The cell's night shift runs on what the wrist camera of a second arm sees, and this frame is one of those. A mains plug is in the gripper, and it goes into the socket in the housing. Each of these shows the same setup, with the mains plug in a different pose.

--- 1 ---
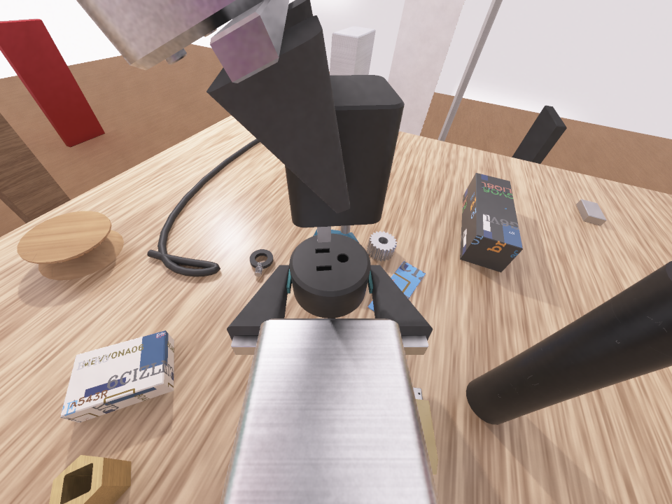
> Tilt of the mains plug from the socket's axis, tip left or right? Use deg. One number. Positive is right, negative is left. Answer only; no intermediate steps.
0

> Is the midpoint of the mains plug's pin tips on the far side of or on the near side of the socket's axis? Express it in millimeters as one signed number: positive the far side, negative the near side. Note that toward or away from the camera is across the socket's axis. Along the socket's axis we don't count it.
0.2

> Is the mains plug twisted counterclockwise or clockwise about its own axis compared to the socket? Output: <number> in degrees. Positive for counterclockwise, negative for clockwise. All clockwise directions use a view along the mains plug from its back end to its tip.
0

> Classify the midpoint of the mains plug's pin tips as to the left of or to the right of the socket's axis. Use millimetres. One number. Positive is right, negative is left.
0.2

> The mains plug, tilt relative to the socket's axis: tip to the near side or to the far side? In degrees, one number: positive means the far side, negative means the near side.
0

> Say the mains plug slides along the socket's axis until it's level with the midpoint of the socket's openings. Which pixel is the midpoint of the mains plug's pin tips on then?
[332, 258]

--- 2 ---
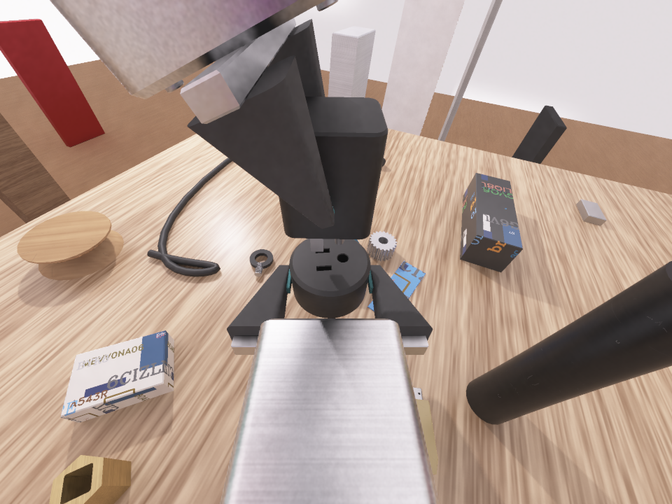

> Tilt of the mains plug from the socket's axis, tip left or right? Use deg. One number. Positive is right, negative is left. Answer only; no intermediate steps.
0

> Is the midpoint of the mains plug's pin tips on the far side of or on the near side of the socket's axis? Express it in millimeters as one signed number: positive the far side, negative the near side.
-0.2

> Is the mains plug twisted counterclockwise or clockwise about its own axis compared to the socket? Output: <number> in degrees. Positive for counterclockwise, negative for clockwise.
-6

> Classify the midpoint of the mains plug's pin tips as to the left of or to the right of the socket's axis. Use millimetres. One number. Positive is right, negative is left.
-2.7

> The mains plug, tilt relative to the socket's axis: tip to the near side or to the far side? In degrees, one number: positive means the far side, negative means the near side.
0

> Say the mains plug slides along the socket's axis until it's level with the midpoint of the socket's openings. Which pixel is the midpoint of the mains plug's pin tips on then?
[327, 258]

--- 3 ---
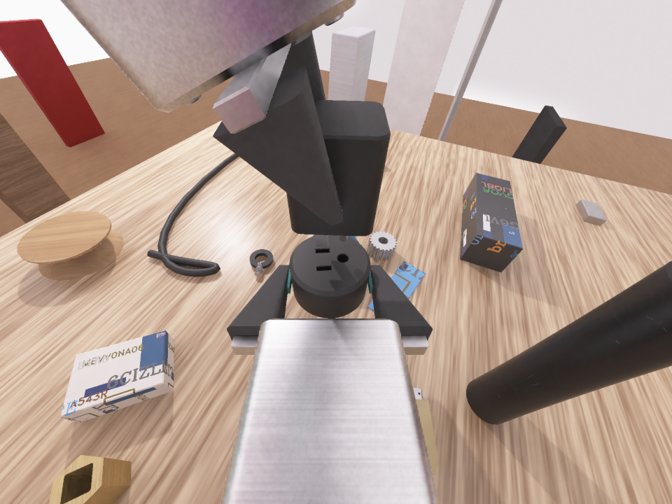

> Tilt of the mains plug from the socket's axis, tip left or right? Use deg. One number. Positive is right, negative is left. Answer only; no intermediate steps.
0

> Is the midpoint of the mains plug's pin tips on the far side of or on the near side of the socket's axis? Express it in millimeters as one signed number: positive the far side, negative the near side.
5.2

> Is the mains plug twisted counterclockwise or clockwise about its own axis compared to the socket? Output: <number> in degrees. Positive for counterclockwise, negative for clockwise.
-7

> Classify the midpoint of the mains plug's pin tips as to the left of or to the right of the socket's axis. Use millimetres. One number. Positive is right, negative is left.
-0.4

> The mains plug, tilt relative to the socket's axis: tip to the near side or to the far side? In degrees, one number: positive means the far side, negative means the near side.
1

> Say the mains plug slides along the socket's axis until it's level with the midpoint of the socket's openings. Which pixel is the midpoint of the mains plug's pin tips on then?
[331, 251]

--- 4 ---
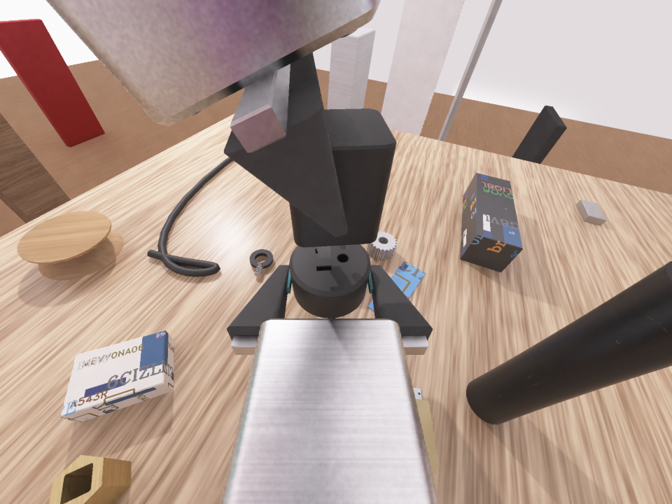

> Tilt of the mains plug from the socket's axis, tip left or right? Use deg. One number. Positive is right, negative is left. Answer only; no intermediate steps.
0

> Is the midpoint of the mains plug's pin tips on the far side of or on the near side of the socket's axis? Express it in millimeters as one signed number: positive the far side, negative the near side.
0.0

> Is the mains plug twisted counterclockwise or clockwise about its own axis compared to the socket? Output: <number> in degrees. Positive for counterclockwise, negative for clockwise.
0

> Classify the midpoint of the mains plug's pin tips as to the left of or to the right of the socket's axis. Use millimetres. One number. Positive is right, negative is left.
0.0

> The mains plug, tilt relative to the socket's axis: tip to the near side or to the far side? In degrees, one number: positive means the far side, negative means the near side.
0

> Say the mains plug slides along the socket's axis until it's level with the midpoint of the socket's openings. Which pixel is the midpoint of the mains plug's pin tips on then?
[332, 258]
